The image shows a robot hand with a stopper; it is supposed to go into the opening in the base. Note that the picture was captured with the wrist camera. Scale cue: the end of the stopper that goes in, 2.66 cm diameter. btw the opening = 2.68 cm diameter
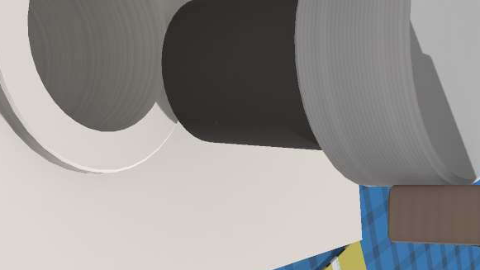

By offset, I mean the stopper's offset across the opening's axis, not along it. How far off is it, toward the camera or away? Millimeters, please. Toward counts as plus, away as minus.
-20.3 mm
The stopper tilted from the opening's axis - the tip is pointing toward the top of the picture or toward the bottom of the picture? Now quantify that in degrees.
Up, 0.1°
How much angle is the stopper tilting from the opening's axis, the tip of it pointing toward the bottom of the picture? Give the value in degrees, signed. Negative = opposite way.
-0.1
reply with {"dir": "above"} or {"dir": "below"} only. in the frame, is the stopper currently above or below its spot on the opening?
{"dir": "below"}
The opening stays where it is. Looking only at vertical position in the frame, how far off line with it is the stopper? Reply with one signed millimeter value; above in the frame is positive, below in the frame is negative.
-6.6 mm
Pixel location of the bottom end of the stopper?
(210, 70)
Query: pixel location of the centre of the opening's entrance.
(104, 37)
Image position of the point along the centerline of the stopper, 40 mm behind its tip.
(436, 50)
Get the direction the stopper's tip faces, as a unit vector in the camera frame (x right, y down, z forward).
[-0.83, -0.03, 0.56]
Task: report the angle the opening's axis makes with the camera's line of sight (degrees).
44.2°
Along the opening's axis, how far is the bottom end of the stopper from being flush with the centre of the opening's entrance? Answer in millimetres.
2.0 mm
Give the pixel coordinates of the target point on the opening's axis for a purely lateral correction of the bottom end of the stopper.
(114, 36)
